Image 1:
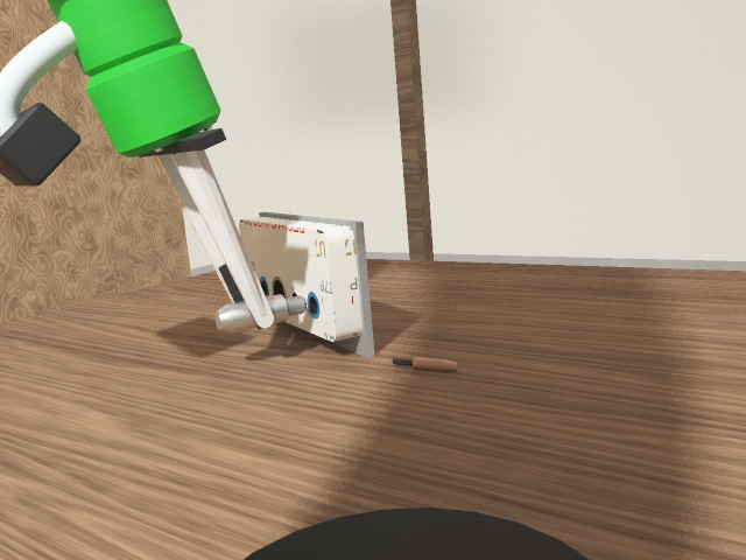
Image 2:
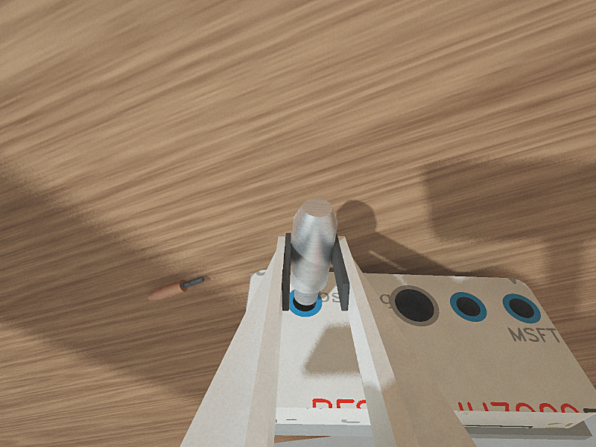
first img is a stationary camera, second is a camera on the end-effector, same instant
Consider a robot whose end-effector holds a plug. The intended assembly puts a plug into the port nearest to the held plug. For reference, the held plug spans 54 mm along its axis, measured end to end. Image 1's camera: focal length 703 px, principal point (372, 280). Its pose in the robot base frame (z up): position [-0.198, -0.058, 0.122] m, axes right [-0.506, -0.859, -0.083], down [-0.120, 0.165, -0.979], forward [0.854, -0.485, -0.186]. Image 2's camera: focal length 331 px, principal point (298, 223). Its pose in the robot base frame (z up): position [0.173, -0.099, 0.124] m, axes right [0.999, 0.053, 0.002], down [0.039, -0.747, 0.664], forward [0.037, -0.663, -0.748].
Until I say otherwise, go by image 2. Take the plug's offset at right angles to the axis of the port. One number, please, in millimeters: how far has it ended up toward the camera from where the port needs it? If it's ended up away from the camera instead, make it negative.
+2.1 mm
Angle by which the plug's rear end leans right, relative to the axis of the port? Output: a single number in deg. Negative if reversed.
1
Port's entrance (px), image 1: (313, 305)
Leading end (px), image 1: (304, 303)
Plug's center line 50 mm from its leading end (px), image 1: (223, 319)
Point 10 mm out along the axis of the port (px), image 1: (298, 308)
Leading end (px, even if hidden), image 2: (305, 297)
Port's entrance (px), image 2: (304, 301)
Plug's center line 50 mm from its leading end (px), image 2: (316, 214)
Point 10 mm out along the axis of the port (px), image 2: (306, 288)
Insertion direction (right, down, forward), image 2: [-0.05, 0.75, 0.66]
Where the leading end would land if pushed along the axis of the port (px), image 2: (304, 305)
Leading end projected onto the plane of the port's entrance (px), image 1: (313, 302)
